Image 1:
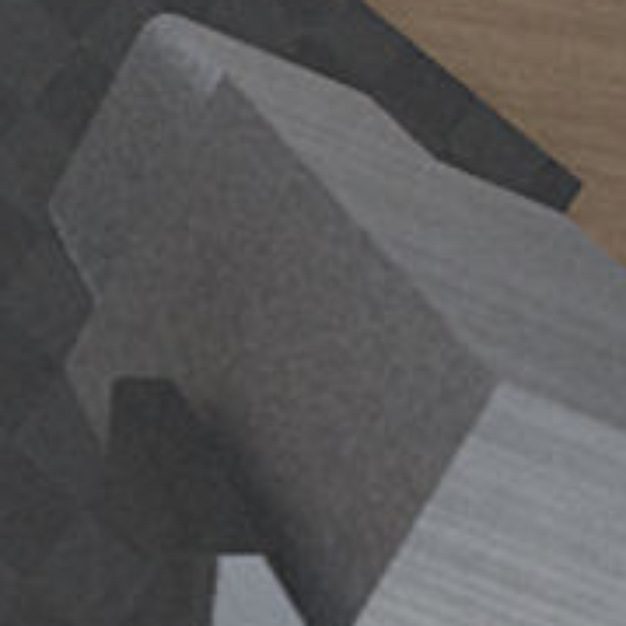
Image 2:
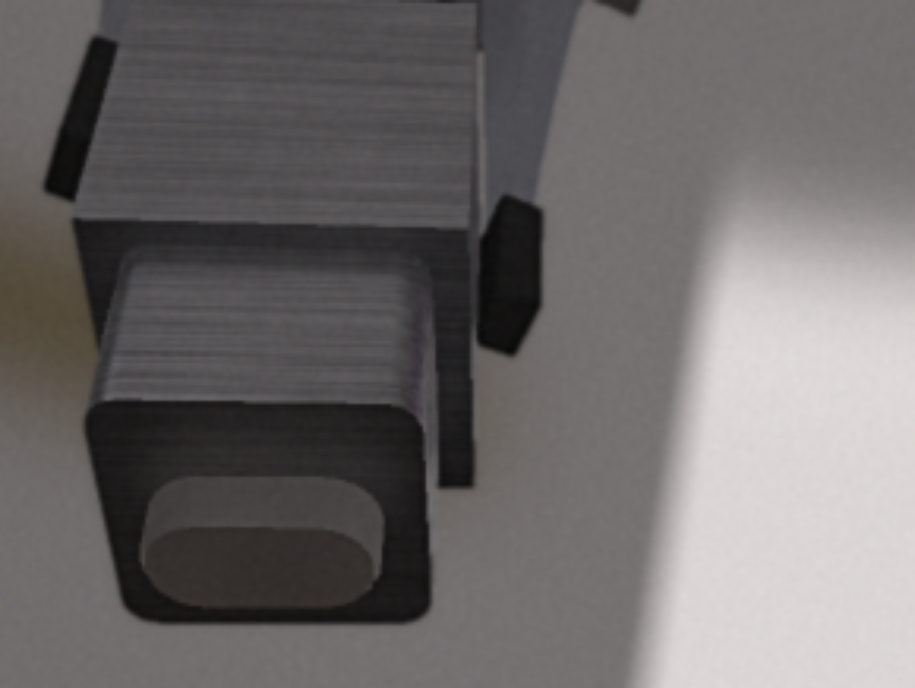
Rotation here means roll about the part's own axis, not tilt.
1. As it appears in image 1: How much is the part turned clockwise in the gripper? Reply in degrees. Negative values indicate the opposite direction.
22.3
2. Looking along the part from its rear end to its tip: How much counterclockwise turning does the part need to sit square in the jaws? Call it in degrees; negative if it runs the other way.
22.3
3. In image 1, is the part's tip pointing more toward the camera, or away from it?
Away
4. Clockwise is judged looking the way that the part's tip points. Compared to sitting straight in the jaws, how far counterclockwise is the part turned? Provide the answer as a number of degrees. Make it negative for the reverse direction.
-22.3
